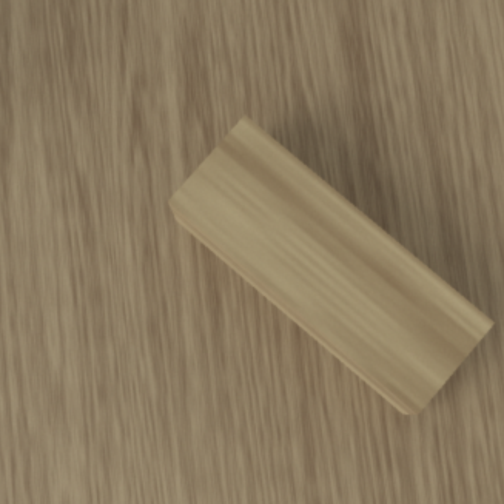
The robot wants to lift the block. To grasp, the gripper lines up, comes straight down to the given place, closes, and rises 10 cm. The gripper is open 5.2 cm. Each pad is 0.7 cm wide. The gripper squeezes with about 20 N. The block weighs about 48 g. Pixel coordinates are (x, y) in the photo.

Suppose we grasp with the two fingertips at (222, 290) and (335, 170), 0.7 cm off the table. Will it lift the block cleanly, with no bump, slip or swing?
Yes.
